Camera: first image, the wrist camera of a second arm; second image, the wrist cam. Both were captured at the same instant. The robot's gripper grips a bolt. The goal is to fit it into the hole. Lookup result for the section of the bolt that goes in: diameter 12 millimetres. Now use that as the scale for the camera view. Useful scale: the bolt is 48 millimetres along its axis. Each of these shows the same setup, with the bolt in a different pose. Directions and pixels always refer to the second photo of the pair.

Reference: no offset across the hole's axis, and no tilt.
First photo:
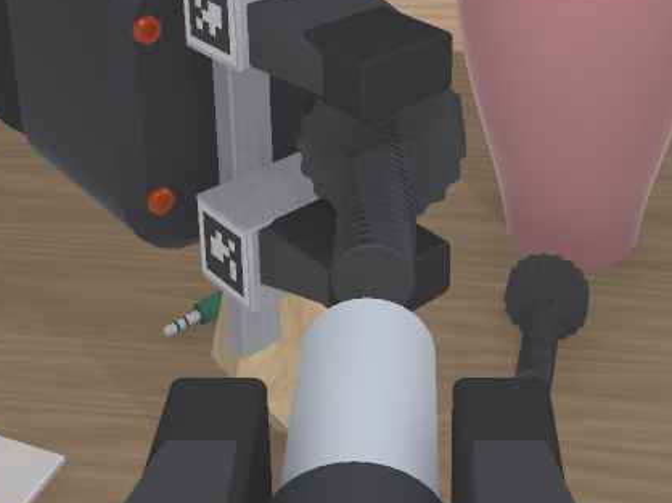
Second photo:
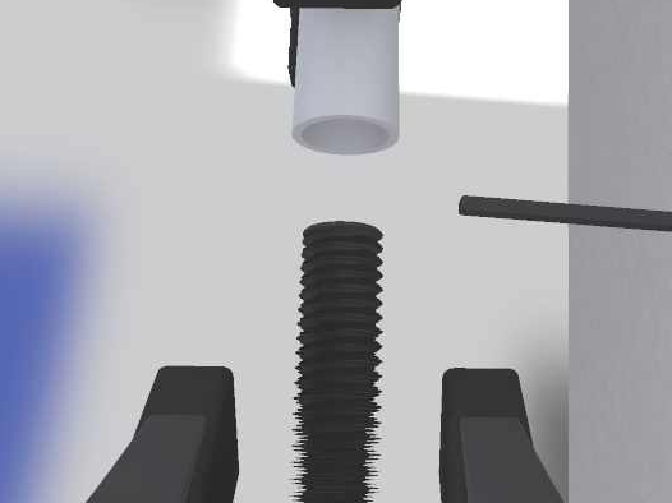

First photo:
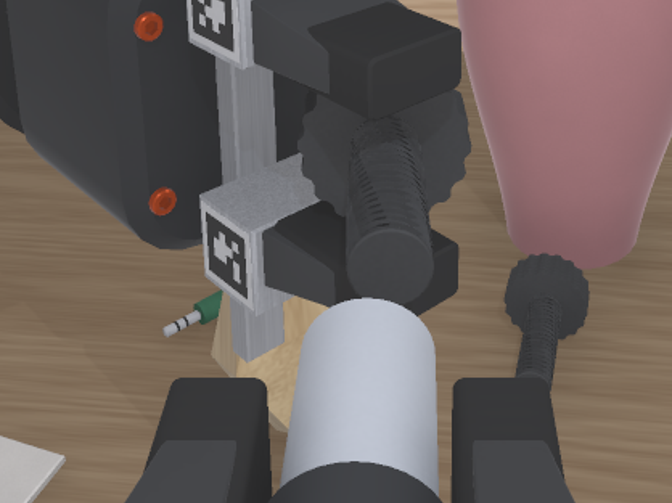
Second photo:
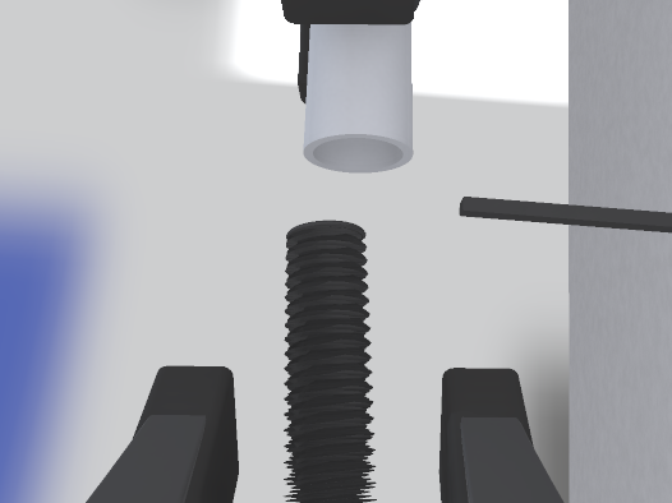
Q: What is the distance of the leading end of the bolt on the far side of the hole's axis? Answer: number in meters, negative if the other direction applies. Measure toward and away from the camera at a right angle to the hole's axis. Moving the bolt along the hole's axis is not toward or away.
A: 0.0027
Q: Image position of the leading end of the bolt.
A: (325, 232)
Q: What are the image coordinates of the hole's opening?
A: (358, 154)
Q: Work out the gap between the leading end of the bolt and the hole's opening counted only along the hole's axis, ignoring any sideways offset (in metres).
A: 0.0112 m

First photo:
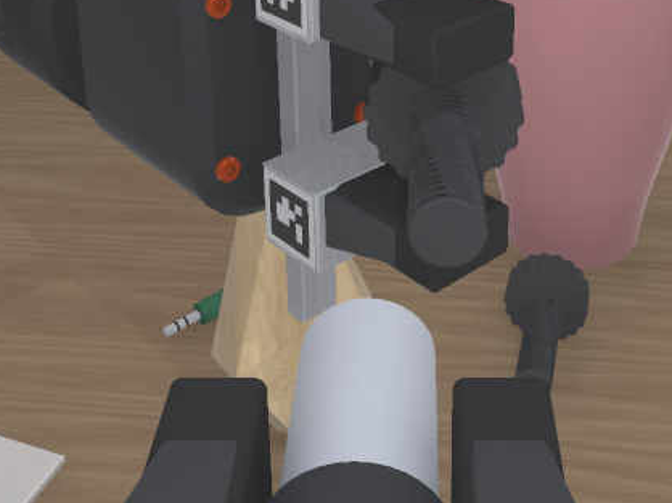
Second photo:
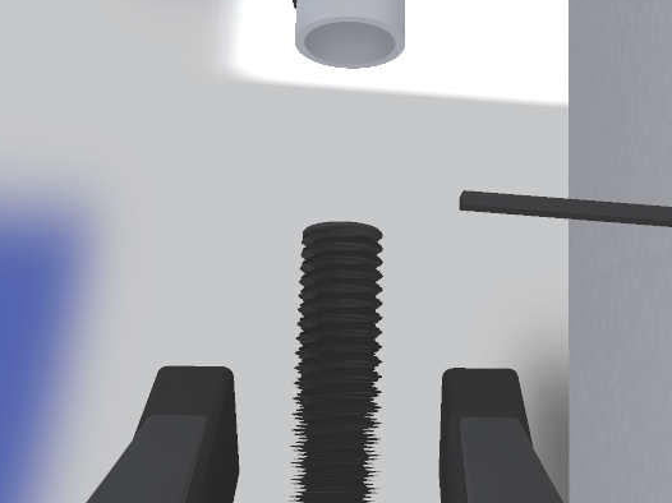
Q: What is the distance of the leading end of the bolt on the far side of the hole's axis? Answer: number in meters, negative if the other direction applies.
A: 0.0105
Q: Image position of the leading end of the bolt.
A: (342, 231)
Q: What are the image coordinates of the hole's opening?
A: (350, 44)
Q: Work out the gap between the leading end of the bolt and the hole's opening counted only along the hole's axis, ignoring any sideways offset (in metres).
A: 0.0253 m

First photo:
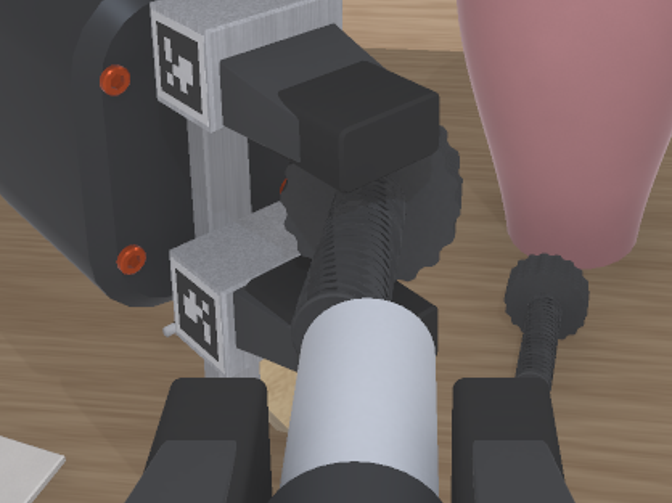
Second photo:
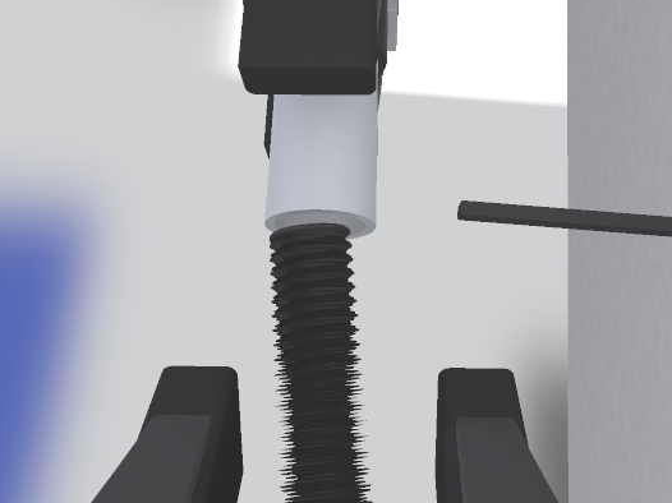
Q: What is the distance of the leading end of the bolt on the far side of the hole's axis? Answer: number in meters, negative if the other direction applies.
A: -0.0039
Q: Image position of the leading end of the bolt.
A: (309, 231)
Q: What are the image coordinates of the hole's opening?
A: (320, 226)
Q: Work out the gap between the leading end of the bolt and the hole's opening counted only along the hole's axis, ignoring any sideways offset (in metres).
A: 0.0020 m
